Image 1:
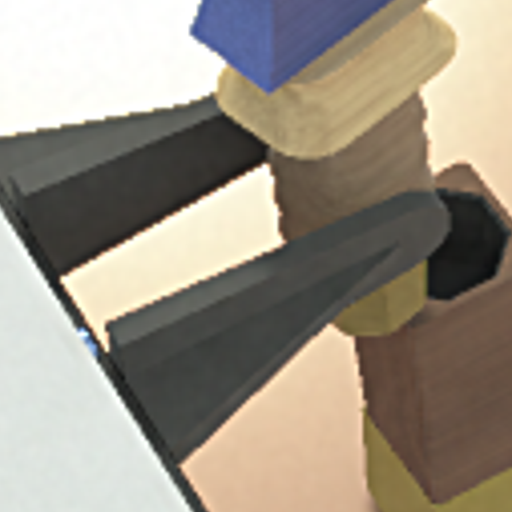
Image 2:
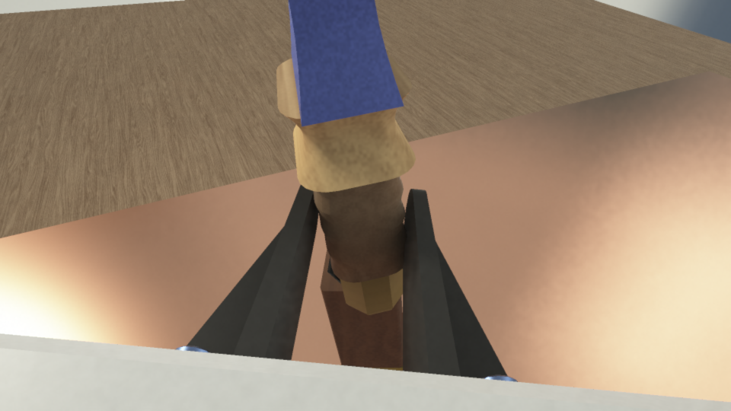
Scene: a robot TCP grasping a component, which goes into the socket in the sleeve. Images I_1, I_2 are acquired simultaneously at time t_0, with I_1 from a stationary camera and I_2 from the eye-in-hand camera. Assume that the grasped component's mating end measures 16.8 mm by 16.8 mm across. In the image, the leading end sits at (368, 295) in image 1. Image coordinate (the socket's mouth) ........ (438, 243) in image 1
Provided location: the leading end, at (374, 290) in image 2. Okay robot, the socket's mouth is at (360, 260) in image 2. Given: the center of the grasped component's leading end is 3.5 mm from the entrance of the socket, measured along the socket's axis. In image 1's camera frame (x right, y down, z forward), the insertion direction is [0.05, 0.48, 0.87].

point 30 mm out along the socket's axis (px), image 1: (420, 109)
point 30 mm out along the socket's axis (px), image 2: (349, 185)
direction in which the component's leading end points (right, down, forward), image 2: [0.12, 0.77, 0.63]
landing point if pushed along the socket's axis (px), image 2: (375, 298)
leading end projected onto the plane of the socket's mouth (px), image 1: (370, 309)

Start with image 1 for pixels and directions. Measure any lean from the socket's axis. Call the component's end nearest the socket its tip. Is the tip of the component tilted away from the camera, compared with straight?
No

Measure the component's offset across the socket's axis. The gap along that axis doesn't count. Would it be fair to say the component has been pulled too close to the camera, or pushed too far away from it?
pulled

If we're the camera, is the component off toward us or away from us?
toward us

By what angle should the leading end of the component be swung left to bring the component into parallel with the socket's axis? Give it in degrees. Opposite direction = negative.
-1

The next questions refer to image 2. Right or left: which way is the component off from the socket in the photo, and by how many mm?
Right, 2.6 mm
